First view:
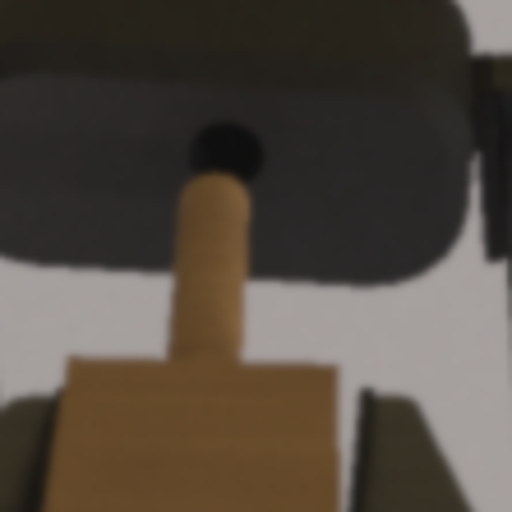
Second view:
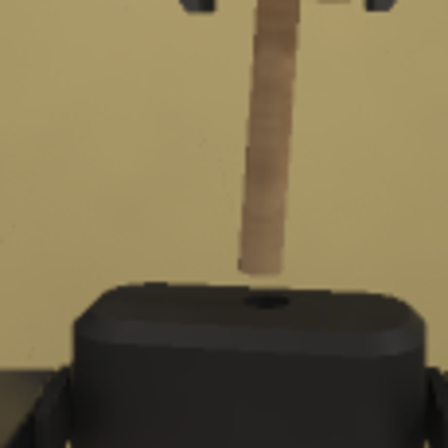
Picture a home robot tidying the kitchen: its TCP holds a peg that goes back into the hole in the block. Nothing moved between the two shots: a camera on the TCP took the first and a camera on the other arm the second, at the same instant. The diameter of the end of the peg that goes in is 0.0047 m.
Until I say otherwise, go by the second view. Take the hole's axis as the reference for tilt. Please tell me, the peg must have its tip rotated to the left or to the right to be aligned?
To the right.

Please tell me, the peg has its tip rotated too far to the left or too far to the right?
Too far to the left.

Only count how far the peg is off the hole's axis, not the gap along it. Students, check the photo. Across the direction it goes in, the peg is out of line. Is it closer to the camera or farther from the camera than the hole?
Closer

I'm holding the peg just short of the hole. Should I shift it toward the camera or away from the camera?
I should shift it away from the camera.

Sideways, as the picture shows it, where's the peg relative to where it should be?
Too far left

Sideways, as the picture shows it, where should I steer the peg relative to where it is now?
Further right
